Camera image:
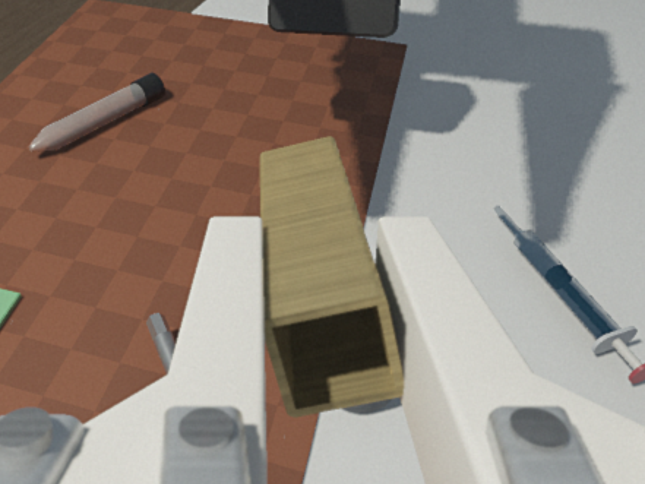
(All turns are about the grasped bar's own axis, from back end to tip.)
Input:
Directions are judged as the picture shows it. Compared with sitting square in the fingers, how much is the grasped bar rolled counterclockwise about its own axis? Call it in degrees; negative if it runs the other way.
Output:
14
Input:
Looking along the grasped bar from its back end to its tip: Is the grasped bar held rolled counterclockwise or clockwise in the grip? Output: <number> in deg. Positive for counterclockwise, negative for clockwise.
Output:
14
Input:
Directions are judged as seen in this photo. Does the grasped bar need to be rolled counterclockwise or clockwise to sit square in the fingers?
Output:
Clockwise
